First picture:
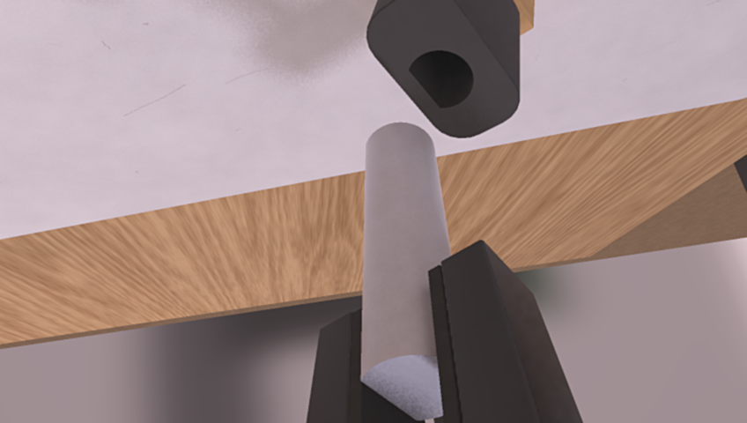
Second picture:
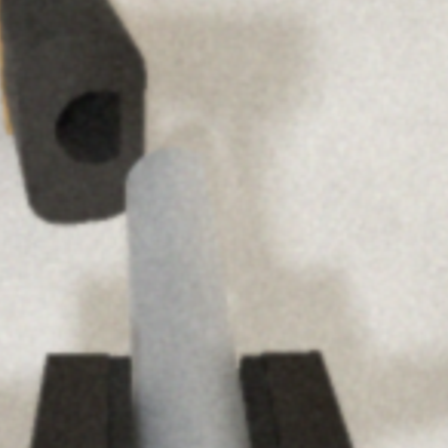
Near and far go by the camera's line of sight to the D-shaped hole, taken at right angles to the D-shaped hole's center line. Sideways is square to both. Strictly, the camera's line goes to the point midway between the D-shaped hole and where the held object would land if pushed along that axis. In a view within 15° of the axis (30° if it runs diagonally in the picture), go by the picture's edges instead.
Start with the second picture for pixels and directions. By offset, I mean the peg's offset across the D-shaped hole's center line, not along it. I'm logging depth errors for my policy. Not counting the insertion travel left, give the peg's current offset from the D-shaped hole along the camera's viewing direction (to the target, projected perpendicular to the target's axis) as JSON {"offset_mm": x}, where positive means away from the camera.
{"offset_mm": 3}
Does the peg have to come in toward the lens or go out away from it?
in
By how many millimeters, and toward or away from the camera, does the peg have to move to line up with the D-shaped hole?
3 mm toward the camera.
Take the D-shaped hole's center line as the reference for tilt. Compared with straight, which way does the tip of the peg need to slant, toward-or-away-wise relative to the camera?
Toward the camera
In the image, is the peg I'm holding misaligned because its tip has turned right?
Yes
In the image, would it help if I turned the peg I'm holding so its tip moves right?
No
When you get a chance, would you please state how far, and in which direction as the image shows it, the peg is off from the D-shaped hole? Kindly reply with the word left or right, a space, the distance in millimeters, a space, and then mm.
right 8 mm
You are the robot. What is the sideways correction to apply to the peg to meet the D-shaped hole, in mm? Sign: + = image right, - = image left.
-8 mm
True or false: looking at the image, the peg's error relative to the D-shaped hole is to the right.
True
